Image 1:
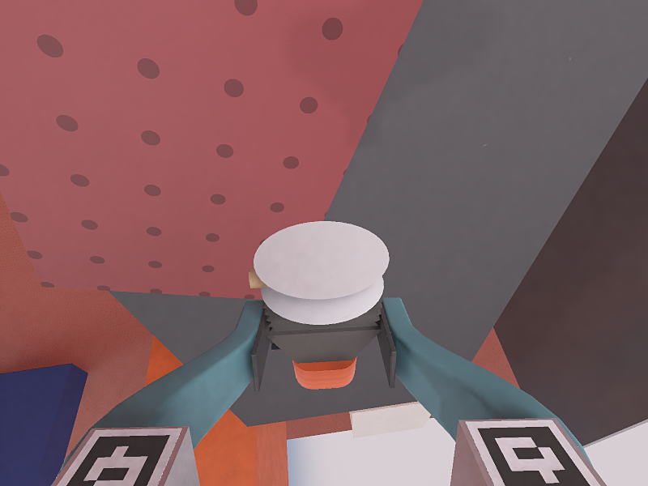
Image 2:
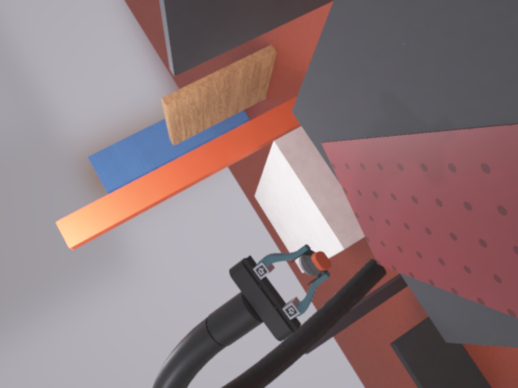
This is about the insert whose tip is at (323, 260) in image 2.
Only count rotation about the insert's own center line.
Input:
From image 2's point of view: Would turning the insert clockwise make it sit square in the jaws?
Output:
No

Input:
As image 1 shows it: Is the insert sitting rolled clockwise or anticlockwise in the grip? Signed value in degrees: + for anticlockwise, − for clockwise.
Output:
2
